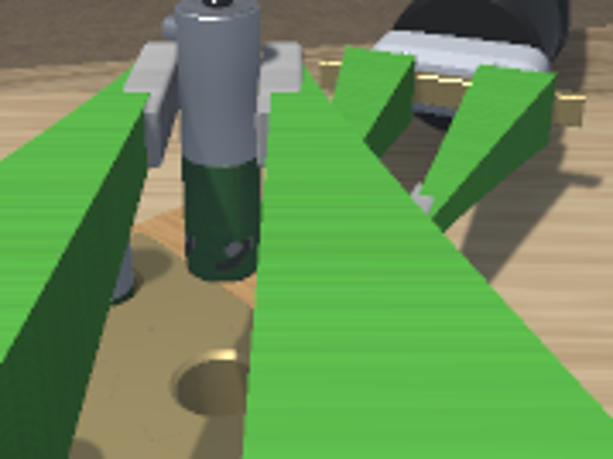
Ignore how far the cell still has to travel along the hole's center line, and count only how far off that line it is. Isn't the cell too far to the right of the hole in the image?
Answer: Yes

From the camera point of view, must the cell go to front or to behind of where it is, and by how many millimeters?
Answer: To front, 2.7 mm

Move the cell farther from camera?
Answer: No
